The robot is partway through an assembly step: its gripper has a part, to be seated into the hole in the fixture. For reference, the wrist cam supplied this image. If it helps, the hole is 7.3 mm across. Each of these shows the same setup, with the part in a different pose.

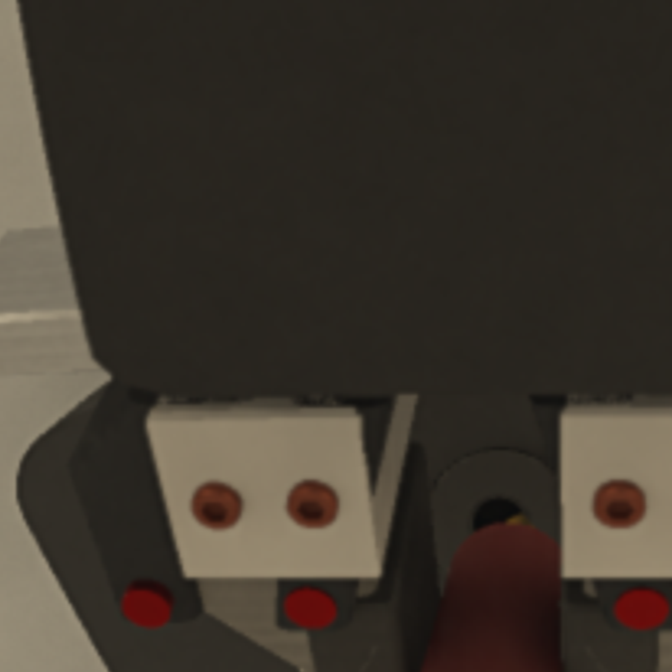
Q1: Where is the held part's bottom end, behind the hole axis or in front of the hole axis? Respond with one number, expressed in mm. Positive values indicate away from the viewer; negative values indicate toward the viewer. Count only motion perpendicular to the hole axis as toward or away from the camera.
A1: -5
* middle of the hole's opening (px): (499, 525)

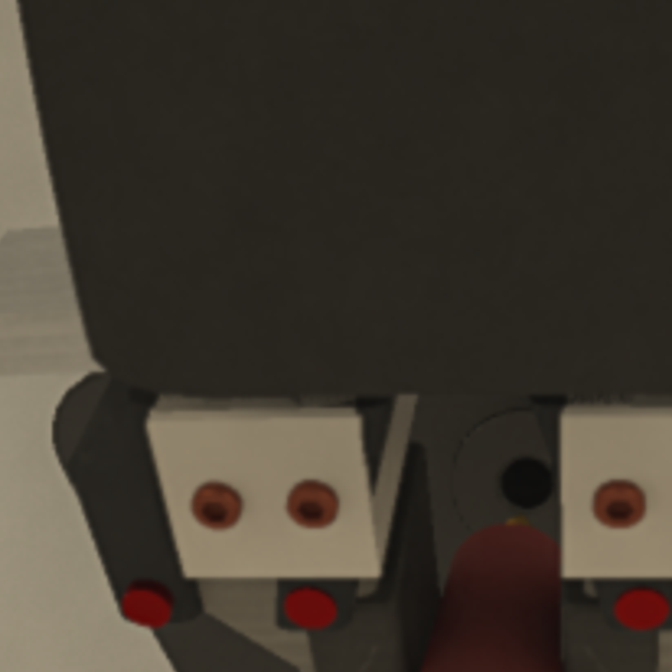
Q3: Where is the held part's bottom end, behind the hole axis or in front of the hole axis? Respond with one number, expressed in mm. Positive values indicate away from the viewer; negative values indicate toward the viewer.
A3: 0
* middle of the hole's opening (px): (526, 485)

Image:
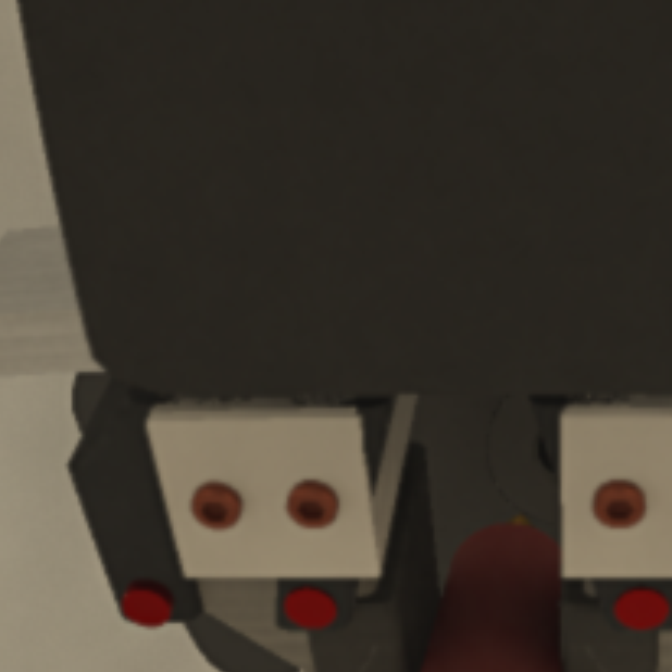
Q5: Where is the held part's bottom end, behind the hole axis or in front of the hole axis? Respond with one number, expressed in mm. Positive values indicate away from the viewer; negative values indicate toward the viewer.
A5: +7
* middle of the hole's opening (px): (564, 452)

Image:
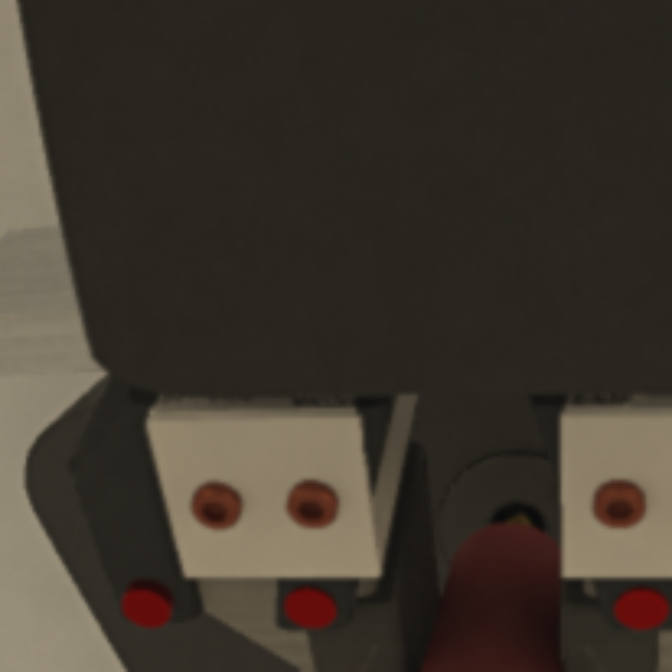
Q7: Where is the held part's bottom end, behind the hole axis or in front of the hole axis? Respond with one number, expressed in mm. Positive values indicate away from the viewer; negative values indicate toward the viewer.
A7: -3
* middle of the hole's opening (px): (517, 531)

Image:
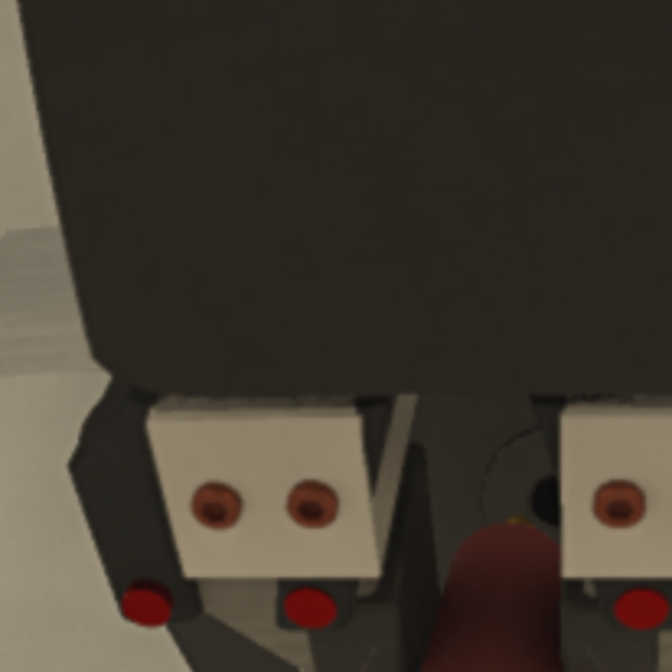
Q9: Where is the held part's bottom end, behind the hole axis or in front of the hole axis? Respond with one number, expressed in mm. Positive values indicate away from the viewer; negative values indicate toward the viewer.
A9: -2
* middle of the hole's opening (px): (557, 503)
